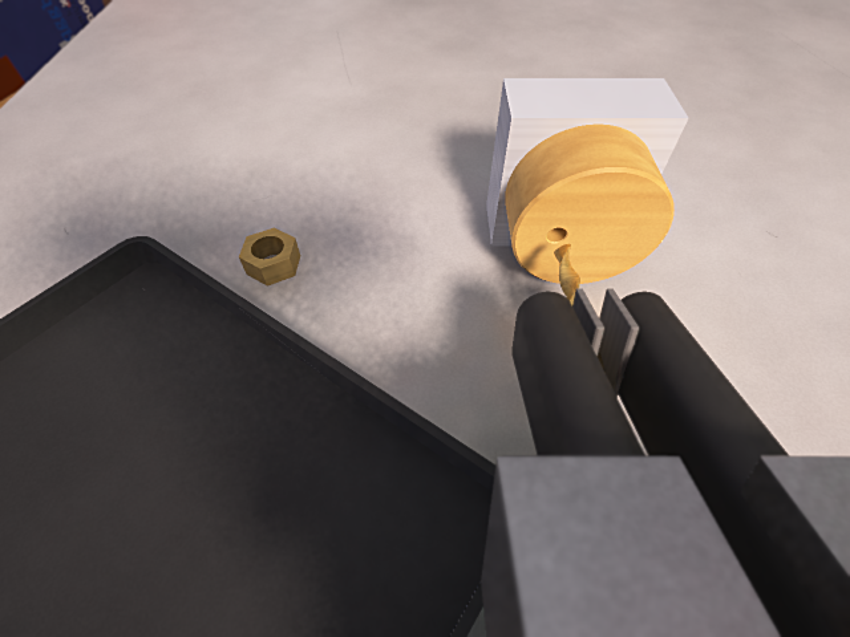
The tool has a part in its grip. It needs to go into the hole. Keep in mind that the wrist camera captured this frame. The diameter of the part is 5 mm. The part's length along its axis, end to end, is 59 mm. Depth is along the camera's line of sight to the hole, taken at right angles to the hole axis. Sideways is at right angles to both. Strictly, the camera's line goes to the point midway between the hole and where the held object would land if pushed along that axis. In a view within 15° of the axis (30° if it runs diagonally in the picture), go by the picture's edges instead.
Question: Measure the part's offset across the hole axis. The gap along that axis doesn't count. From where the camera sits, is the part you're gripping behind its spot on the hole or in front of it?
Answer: In front
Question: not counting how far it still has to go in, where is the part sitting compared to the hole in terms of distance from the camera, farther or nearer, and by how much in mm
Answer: nearer, 3.8 mm
